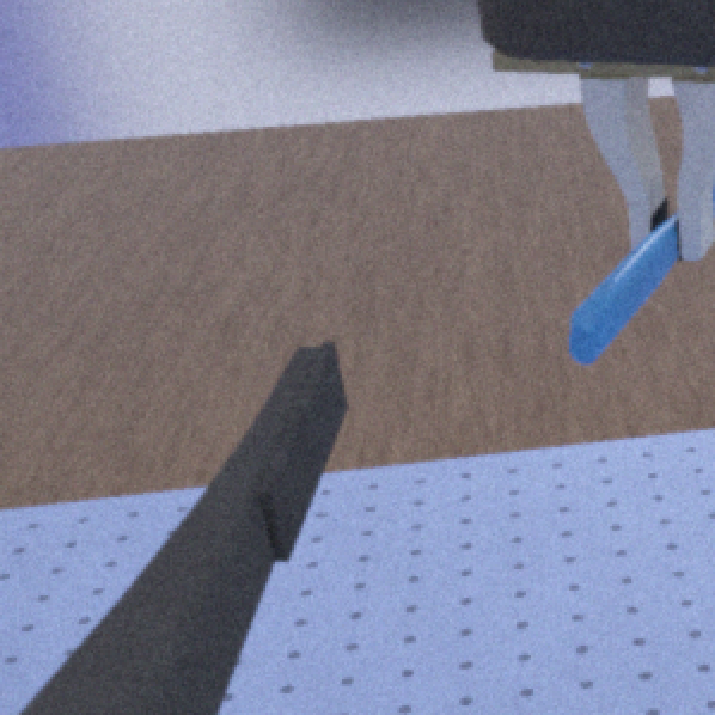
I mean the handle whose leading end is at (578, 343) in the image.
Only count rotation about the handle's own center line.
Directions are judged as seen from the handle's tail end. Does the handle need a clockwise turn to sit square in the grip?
Yes
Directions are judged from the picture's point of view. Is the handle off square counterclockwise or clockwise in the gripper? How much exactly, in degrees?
Clockwise, 7 degrees
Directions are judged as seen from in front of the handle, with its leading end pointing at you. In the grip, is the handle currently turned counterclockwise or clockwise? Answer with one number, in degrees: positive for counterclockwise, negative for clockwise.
-7
